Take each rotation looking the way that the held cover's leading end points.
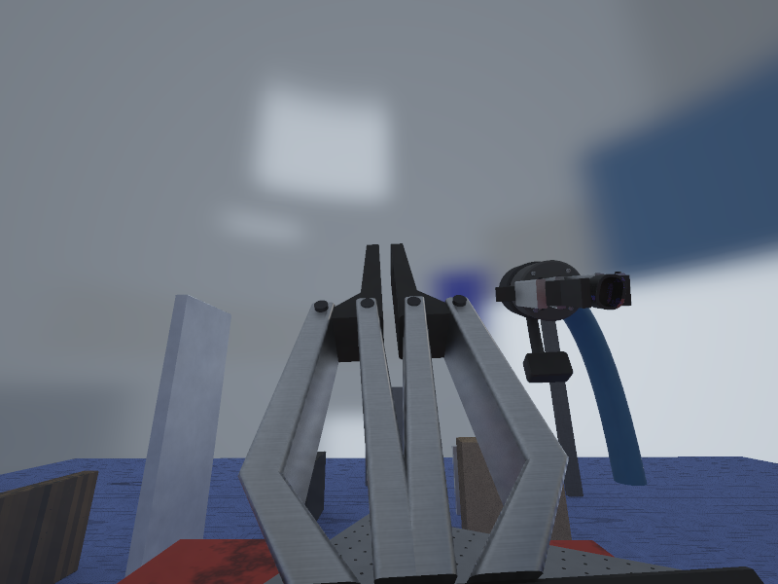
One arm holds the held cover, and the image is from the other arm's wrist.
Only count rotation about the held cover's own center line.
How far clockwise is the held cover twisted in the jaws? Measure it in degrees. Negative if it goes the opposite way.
-12
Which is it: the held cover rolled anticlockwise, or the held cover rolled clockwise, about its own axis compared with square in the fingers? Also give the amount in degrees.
anticlockwise, 12°
